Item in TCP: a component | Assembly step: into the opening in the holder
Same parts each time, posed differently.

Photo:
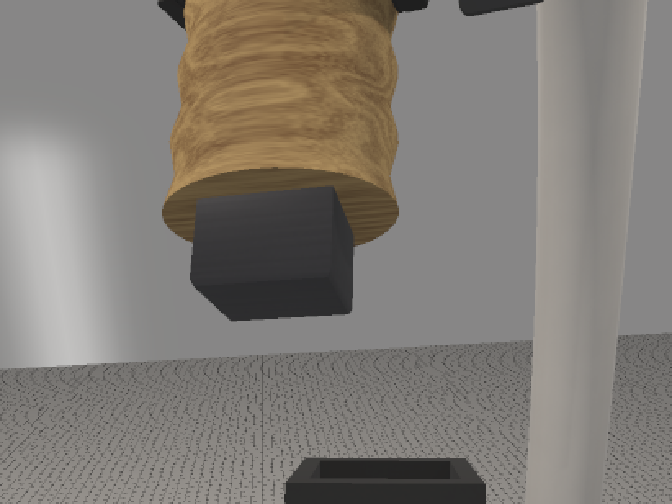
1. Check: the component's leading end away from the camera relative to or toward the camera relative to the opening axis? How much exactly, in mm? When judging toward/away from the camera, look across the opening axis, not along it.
2.3 mm away

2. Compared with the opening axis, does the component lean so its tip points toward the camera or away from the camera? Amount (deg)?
18 degrees toward

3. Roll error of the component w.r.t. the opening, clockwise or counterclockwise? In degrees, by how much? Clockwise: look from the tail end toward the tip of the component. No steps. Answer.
9 degrees clockwise

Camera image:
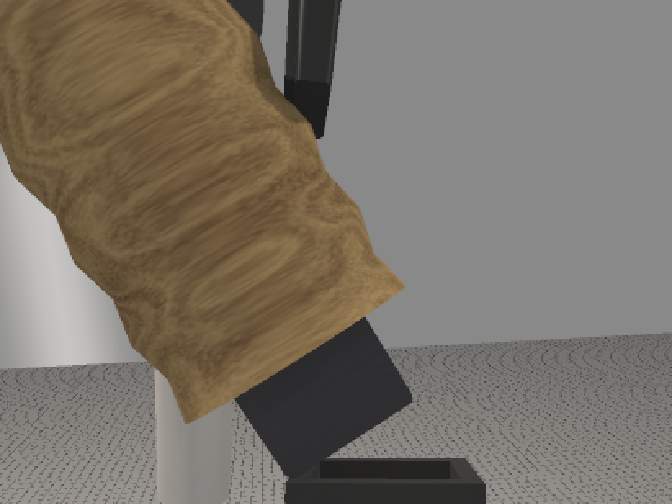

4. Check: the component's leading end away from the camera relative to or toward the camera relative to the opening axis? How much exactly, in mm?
0.7 mm toward

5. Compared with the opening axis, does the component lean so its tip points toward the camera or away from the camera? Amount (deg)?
8 degrees away

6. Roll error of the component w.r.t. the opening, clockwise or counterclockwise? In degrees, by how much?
10 degrees counterclockwise

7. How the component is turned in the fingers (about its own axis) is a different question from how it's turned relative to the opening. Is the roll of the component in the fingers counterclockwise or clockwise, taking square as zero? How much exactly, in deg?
1 degree counterclockwise

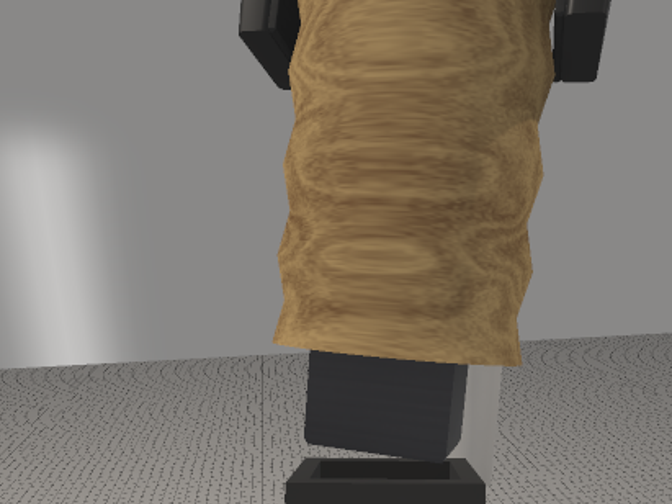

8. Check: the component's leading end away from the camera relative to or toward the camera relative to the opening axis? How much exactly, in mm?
0.0 mm

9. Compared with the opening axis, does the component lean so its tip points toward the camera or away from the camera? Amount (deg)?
4 degrees away

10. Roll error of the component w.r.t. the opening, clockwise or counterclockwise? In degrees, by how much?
15 degrees clockwise

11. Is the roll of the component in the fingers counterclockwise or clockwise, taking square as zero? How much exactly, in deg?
0 degrees

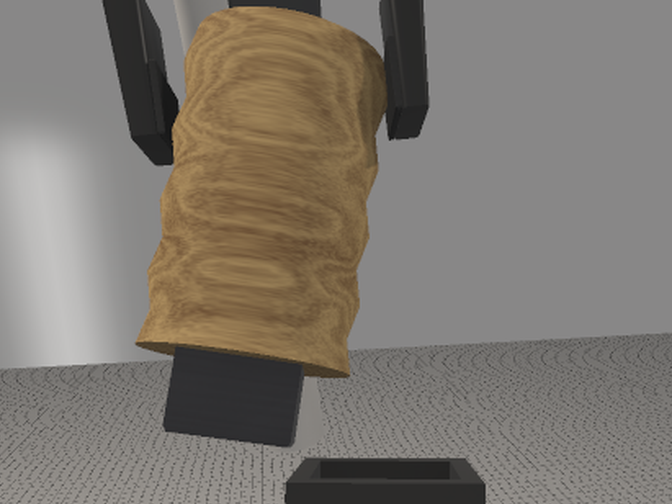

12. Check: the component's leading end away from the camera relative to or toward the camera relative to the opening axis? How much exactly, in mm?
19.5 mm away

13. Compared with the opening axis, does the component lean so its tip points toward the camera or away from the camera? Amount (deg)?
8 degrees toward

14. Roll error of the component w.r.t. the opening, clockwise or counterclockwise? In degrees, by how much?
5 degrees counterclockwise

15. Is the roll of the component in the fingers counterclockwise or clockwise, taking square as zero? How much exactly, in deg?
2 degrees counterclockwise

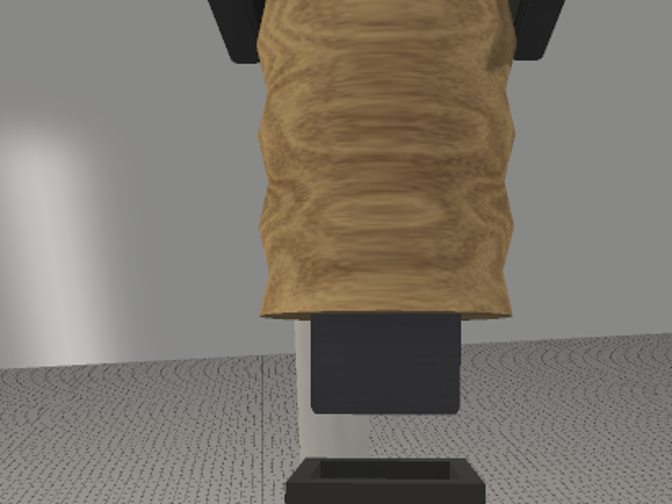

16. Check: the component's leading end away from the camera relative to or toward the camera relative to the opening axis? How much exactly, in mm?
0.0 mm

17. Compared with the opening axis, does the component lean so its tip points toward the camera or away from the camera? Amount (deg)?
0 degrees

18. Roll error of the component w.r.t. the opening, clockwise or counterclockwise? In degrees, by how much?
0 degrees

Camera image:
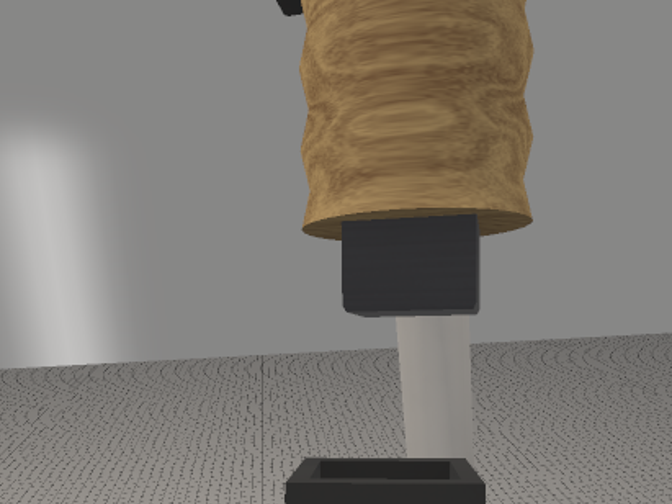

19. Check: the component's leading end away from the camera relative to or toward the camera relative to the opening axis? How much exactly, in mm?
11.2 mm away

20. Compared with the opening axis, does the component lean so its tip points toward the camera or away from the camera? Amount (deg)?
0 degrees

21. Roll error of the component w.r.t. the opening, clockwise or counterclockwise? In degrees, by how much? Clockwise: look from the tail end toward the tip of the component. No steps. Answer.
11 degrees clockwise
